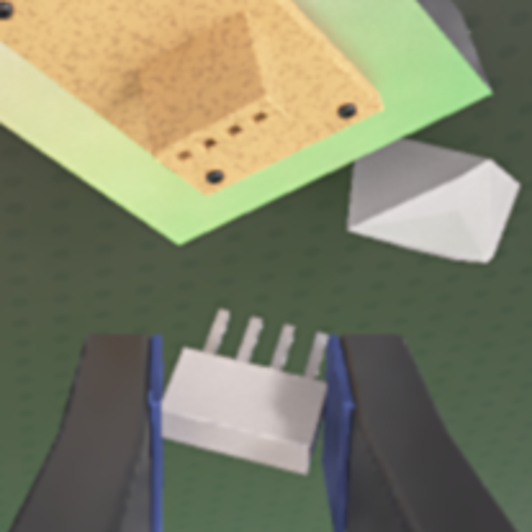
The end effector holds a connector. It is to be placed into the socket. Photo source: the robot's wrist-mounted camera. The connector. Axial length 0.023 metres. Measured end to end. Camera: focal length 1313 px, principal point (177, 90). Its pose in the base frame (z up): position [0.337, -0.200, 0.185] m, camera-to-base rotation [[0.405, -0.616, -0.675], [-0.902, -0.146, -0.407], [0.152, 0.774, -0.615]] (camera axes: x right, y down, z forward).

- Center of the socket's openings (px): (221, 138)
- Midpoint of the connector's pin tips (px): (272, 325)
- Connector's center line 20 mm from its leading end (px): (238, 426)
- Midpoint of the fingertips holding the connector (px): (243, 399)
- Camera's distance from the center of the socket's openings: 22.4 cm
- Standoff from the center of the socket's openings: 37.7 mm
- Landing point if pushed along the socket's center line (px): (228, 128)
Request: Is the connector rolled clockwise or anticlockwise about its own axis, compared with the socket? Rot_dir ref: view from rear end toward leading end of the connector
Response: Clockwise
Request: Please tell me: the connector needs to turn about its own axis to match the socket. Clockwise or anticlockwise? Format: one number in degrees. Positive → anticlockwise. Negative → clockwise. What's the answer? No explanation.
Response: 33
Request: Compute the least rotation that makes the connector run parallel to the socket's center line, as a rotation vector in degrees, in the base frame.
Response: [30, -3, 0]
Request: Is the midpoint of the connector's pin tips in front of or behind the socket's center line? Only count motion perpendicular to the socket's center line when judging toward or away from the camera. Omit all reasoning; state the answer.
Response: In front
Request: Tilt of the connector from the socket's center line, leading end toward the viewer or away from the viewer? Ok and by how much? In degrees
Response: Away, 20°
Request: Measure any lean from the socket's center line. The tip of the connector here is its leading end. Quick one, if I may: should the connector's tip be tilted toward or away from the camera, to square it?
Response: Toward
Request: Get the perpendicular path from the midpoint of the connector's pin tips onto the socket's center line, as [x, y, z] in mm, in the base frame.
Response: [-2.8, 0.2, 0.0]
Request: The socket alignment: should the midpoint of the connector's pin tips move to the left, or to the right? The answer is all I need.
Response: Left
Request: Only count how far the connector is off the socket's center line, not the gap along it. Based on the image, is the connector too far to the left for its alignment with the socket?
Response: No
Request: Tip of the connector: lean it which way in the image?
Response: Left
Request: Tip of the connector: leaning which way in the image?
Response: Right
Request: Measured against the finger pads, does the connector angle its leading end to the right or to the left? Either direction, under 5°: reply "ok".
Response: Right
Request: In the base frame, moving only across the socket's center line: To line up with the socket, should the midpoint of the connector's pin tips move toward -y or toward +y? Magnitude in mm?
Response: +y, 0.2 mm
